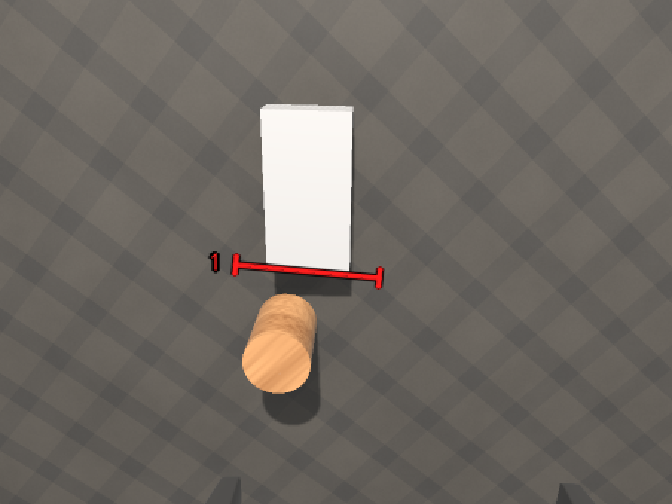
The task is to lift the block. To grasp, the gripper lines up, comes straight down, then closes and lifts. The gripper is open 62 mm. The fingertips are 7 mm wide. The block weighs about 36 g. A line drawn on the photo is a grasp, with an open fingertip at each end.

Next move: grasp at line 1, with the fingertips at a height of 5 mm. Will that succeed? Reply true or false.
false
